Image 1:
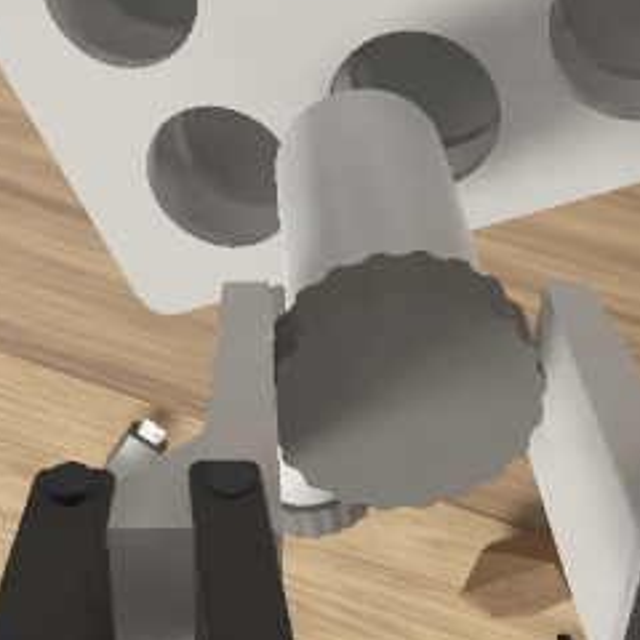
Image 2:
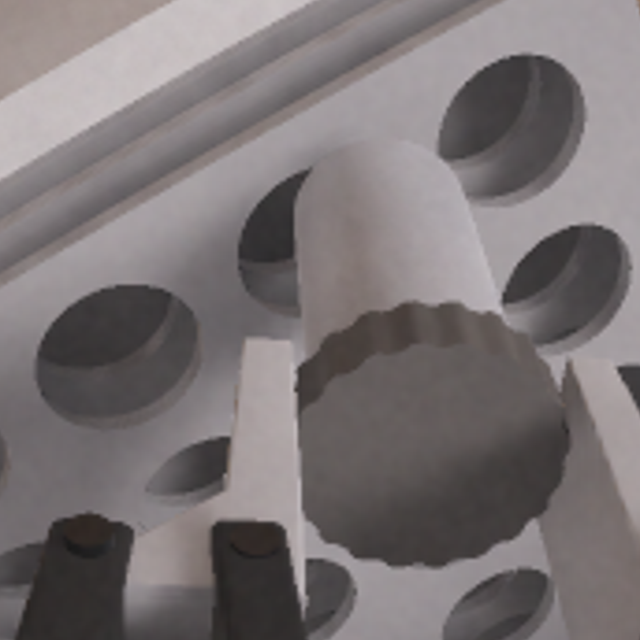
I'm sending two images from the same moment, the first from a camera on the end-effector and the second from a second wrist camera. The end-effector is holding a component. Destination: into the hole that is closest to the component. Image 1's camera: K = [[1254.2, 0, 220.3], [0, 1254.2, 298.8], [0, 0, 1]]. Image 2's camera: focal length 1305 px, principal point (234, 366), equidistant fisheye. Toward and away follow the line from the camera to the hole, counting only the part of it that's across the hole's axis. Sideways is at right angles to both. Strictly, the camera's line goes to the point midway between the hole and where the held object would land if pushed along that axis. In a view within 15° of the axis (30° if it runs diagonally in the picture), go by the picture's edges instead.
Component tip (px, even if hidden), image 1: (358, 162)
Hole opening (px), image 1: (412, 113)
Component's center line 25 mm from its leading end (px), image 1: (374, 244)
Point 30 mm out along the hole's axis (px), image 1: (372, 204)
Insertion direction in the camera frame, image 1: [0.31, -0.54, 0.78]
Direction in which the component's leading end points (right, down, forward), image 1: [0.00, -0.56, 0.83]
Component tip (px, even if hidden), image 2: (379, 213)
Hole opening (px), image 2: (320, 243)
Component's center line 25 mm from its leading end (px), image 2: (396, 296)
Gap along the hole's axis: 5 mm
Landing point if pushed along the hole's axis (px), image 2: (366, 199)
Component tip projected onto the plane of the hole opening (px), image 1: (366, 148)

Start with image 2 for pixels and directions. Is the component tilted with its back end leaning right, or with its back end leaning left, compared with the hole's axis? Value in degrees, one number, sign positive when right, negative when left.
-14.1

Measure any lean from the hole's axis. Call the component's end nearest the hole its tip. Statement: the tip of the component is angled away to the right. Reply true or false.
true

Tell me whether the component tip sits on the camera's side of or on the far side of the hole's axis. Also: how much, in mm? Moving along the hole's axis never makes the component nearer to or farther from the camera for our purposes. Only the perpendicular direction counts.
Camera's side, 1 mm

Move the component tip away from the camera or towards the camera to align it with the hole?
Away

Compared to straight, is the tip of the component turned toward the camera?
No

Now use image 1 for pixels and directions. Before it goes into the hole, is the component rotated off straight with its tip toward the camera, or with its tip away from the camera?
It's rotated with its tip away from the camera.

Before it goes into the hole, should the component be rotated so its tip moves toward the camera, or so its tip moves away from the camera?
It should be rotated so its tip moves toward the camera.
